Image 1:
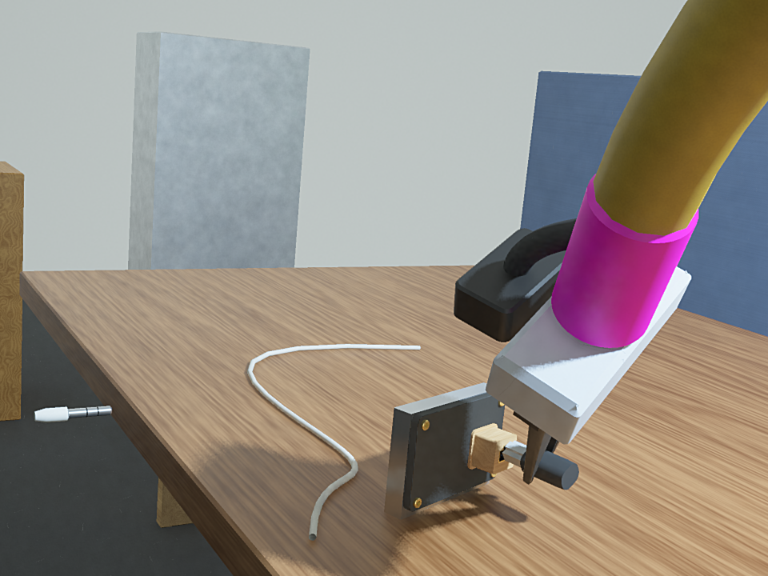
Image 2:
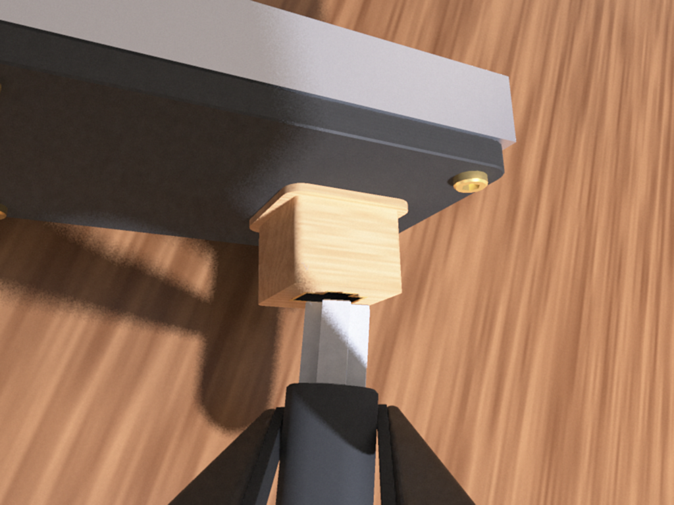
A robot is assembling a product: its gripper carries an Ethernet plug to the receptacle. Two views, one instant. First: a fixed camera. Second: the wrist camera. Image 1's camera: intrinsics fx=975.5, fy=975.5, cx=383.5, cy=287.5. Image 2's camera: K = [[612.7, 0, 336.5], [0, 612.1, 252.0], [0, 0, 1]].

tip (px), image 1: (509, 450)
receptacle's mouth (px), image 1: (505, 454)
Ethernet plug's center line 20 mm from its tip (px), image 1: (535, 461)
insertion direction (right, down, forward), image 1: [-0.74, -0.20, 0.64]
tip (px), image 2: (338, 307)
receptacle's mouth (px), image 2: (327, 298)
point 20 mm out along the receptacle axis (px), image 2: (330, 405)
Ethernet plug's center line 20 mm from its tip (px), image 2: (330, 417)
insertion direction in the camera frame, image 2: [-0.02, -0.96, 0.28]
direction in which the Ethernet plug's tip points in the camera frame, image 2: [0.07, -0.95, 0.32]
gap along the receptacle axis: 2.2 mm
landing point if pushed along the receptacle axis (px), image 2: (338, 295)
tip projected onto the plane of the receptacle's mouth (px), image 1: (506, 449)
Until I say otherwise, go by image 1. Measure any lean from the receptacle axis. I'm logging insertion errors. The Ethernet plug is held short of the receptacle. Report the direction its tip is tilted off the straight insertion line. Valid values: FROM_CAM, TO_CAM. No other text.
FROM_CAM
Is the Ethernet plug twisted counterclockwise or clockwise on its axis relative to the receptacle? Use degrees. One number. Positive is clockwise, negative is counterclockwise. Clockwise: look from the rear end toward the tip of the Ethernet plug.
-30
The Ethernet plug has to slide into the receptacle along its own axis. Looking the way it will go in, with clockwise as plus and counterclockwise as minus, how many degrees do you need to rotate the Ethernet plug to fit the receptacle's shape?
+30°
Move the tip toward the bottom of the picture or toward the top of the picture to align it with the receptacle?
down
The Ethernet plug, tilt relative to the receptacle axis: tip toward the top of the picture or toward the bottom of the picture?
up
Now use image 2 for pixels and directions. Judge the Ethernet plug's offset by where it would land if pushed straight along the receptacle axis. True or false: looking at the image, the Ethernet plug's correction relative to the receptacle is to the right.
False
